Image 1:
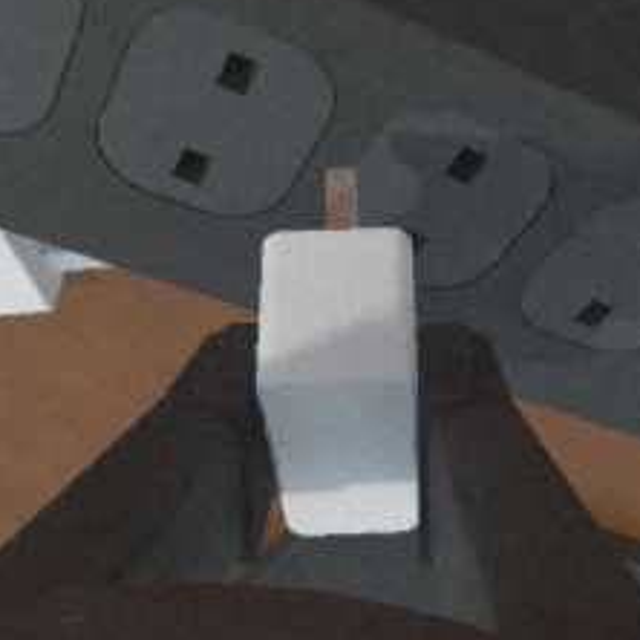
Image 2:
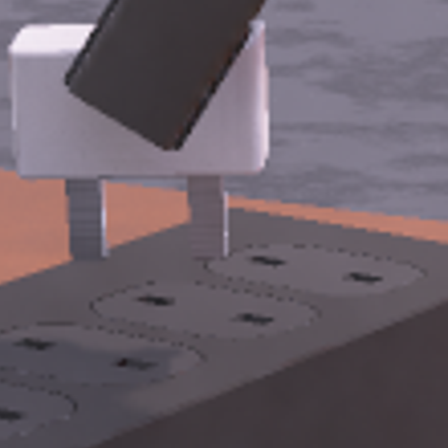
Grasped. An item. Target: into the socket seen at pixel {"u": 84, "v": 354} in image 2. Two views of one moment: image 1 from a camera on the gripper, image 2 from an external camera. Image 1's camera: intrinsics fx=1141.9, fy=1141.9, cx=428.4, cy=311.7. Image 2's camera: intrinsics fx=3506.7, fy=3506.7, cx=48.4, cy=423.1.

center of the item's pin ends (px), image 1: (345, 228)
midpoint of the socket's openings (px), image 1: (435, 207)
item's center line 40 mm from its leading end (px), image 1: (346, 455)
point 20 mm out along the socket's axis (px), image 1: (432, 296)
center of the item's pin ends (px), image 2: (149, 258)
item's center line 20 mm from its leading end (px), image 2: (143, 152)
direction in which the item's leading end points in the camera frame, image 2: [0.07, 0.94, 0.34]
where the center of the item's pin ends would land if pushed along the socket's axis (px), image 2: (147, 337)
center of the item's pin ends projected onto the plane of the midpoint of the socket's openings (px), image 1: (352, 163)

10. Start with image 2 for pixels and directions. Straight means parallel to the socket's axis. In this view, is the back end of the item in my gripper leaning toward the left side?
Yes

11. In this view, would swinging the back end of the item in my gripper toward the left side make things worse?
Yes

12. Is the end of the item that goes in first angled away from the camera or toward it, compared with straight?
away

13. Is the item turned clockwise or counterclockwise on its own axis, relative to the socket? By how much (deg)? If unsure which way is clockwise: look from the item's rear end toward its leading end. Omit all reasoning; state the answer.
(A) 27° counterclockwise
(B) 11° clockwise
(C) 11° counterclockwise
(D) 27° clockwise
A

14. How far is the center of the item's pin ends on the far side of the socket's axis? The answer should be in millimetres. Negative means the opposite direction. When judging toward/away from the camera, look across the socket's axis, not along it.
12.5

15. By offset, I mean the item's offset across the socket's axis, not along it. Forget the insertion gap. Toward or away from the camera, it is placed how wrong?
Too far away from the camera
